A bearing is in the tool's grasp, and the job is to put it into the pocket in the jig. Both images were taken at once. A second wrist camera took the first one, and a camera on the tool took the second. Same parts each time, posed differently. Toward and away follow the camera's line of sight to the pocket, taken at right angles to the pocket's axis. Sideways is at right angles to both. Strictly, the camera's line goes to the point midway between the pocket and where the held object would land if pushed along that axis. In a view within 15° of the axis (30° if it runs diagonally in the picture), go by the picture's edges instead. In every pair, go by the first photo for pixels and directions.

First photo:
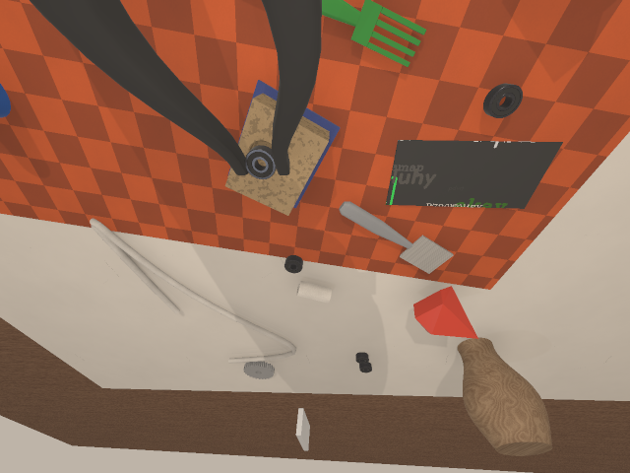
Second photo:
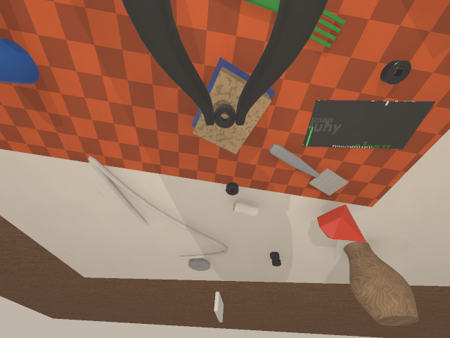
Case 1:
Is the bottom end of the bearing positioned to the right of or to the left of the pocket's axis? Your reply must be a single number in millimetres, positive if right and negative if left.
3.1
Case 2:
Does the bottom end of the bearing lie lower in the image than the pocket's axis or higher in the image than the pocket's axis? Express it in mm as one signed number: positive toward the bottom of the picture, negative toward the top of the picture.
-1.5
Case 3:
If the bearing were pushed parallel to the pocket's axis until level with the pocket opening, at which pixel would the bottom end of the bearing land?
(267, 154)

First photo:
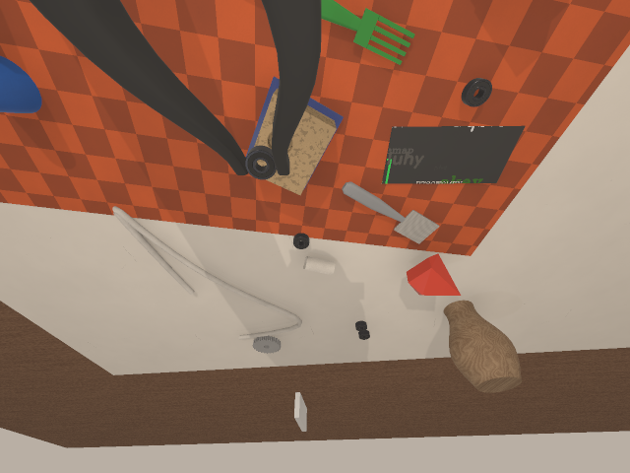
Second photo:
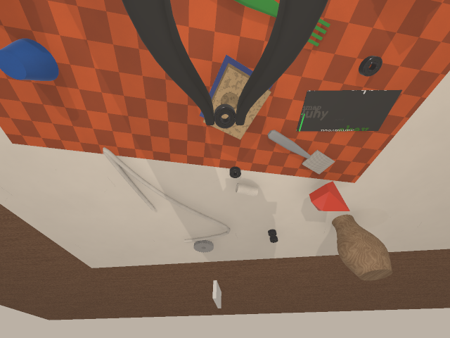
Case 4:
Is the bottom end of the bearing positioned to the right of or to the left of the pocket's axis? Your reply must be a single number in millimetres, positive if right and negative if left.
-6.8
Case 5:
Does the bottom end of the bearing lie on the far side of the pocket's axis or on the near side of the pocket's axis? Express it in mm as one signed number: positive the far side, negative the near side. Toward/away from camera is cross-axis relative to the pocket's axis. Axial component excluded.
-1.4
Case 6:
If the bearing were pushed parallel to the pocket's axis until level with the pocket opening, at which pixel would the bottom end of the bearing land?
(272, 137)

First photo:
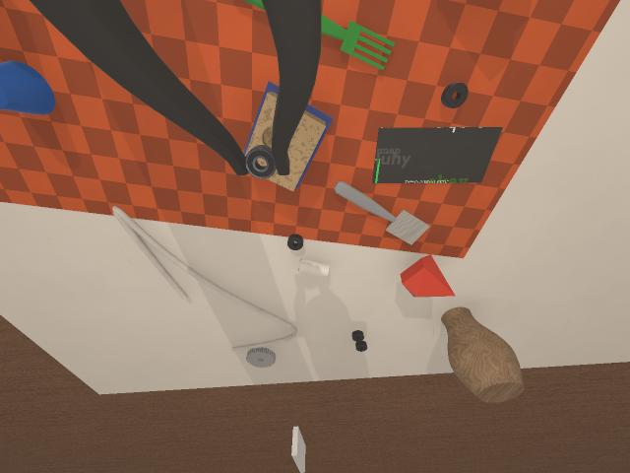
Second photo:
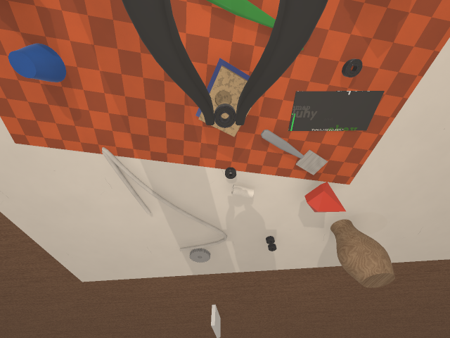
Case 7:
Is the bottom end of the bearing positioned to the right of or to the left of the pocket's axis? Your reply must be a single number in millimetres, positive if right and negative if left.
2.0
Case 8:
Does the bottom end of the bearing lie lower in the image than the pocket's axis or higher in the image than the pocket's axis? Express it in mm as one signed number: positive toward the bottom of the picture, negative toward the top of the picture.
-0.2
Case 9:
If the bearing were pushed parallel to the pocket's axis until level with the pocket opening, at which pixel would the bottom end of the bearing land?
(276, 139)

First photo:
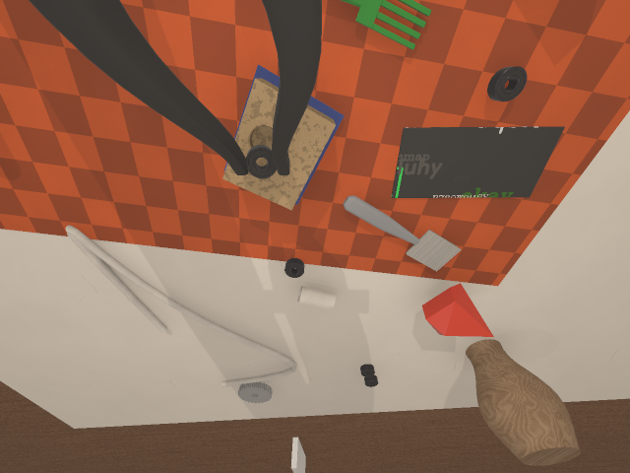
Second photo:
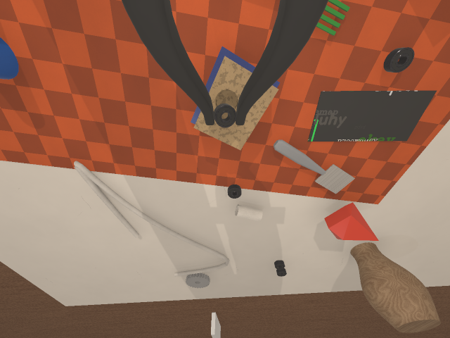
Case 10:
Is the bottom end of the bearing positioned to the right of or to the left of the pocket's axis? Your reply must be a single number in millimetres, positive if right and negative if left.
-2.4
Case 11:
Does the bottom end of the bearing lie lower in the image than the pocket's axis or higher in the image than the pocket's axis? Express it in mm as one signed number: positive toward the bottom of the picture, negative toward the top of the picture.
9.2
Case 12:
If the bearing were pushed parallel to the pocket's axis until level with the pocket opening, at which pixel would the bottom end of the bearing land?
(262, 158)

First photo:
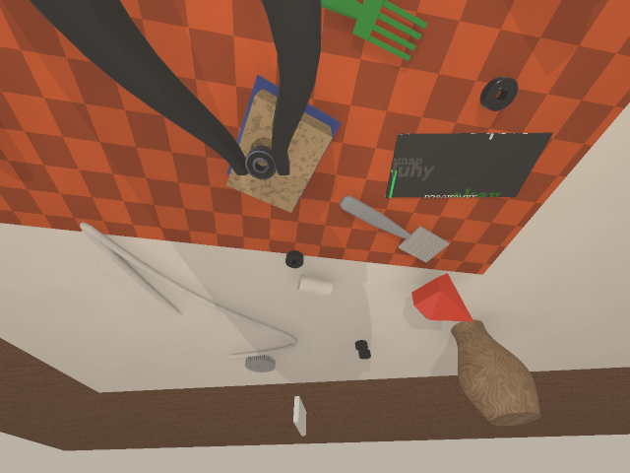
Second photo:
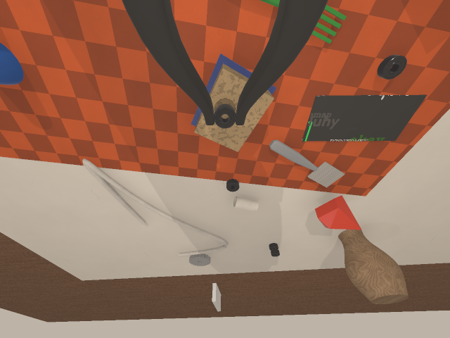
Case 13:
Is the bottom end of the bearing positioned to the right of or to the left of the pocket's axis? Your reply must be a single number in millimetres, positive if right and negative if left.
0.0
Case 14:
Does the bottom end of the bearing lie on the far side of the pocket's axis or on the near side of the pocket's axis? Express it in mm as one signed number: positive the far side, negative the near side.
0.0
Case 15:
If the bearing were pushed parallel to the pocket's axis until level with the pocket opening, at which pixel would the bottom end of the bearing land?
(265, 154)

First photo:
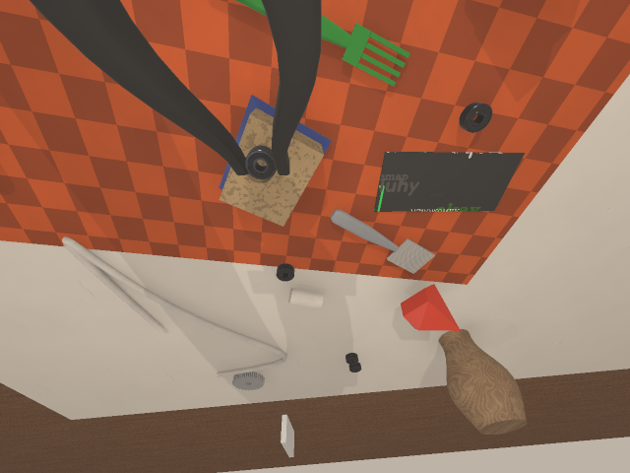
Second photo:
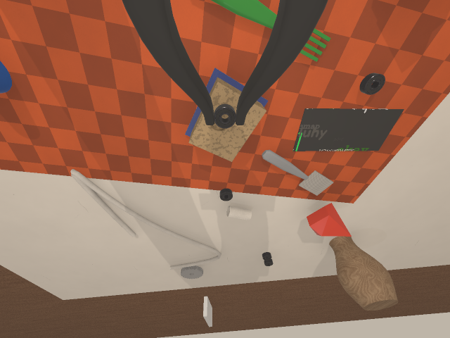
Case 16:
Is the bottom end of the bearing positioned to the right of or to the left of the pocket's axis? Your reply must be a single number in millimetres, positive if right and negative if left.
0.0
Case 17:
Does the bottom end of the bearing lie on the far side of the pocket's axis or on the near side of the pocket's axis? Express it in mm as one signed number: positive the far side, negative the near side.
-10.5
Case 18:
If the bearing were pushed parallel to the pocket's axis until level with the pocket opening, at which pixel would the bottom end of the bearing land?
(264, 155)
